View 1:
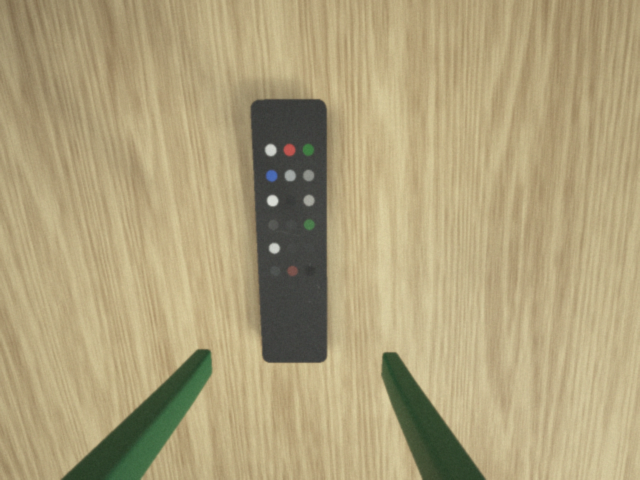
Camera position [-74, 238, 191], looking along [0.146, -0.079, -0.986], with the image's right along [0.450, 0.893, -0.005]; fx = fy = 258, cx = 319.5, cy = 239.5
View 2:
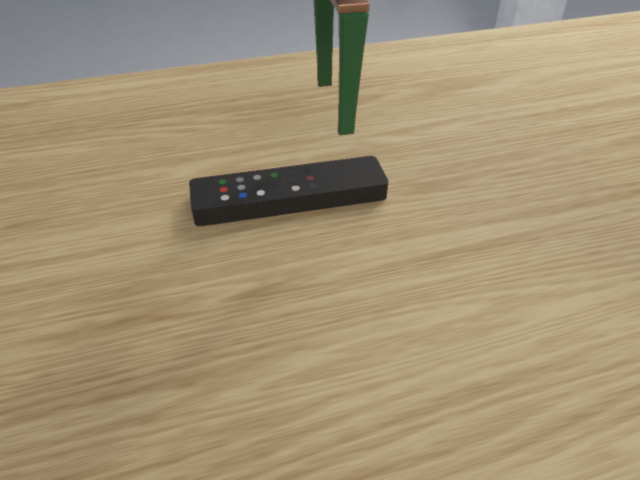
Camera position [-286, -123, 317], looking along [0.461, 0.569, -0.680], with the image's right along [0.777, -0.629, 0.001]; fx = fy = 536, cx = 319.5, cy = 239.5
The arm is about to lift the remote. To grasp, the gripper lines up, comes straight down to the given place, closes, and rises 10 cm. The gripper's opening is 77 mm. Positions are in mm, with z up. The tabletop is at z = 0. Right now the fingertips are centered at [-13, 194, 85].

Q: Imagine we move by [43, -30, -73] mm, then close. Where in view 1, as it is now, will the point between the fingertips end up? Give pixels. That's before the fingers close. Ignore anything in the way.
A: [296, 363]

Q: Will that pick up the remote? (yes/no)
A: no

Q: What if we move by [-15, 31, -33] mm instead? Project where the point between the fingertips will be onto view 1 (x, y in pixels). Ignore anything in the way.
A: [338, 281]

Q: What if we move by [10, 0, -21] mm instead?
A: [309, 354]

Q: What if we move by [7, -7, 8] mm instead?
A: [289, 394]

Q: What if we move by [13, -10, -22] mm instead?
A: [295, 364]

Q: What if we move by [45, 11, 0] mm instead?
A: [360, 431]

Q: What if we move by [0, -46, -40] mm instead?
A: [237, 352]

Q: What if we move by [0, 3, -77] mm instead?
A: [309, 296]

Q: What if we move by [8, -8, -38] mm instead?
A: [298, 339]
